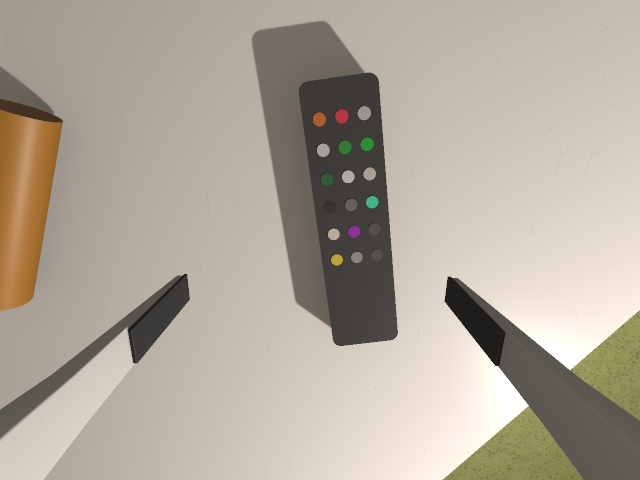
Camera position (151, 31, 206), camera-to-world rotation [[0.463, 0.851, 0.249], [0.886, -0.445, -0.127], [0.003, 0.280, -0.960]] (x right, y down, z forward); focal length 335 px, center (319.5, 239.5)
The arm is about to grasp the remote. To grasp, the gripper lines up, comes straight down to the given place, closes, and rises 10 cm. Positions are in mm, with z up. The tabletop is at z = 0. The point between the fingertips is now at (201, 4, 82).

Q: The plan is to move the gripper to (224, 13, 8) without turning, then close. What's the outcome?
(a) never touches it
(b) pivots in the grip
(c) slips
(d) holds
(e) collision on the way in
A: d

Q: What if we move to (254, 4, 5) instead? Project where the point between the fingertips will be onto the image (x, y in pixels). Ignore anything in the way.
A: (355, 304)

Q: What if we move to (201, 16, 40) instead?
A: (337, 245)

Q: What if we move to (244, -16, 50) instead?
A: (321, 345)

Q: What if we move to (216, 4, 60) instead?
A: (332, 294)
